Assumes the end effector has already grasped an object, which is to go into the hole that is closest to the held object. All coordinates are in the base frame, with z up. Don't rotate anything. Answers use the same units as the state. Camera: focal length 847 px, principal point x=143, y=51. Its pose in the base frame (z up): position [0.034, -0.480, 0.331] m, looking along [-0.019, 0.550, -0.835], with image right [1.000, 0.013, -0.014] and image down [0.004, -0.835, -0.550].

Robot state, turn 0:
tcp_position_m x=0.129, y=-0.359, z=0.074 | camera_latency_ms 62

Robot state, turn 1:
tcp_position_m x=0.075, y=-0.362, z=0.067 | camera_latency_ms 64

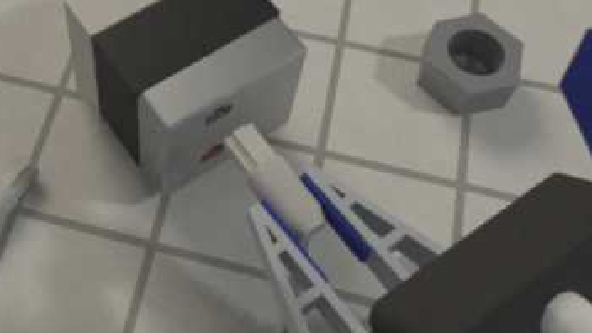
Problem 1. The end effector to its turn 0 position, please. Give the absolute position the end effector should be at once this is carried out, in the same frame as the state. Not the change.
x=0.129, y=-0.359, z=0.074

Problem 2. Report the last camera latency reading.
64 ms

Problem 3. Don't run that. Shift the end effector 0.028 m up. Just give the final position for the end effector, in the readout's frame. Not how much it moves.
x=0.075, y=-0.362, z=0.095
